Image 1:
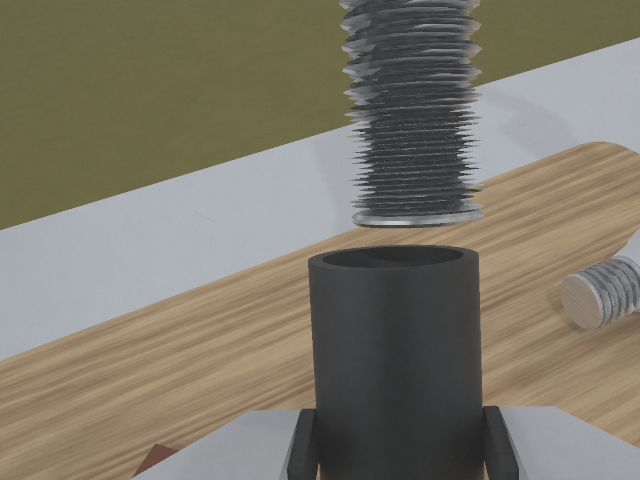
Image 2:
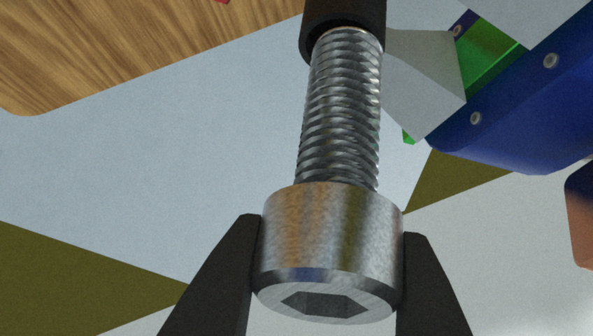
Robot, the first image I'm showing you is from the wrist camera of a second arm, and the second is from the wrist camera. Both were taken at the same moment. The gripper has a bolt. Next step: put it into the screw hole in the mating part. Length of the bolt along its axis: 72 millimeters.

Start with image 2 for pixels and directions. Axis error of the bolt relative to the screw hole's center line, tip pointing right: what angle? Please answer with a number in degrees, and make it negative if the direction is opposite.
0
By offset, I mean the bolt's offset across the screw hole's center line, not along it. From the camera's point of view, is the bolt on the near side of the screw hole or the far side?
The near side.
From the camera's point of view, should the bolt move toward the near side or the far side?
Toward the far side.
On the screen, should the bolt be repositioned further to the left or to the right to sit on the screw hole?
It should be repositioned further to the left.
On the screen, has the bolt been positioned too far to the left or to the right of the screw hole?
It has been positioned too far to the right.
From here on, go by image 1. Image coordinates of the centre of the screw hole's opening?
(392,256)
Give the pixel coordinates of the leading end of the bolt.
(416,221)
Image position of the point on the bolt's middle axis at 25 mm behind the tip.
(410,47)
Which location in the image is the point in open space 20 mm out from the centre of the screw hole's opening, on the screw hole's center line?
(386,120)
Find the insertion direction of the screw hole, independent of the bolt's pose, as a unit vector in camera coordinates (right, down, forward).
[0.05, 0.99, 0.12]
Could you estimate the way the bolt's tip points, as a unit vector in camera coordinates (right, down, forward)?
[0.05, 0.99, 0.12]
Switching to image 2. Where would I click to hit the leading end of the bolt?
(347,52)
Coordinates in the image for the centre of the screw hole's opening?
(341,47)
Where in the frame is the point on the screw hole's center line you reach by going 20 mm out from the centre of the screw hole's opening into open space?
(335,99)
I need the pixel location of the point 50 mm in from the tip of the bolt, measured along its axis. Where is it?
(332,210)
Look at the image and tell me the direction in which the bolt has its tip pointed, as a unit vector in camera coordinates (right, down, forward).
[0.12, -0.84, 0.53]
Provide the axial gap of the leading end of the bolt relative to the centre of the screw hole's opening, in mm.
5.1 mm
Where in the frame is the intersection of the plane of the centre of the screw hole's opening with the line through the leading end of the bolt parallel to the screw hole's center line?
(349,39)
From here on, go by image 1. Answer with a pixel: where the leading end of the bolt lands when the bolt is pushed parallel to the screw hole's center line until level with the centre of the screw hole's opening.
(418,255)
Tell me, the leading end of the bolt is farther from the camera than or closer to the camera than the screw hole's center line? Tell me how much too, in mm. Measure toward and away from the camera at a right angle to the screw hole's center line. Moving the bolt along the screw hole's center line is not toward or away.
closer, 0.5 mm
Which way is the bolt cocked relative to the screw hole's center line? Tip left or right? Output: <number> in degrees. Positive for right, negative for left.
0
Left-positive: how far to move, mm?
3.8 mm
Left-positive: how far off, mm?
-3.8 mm
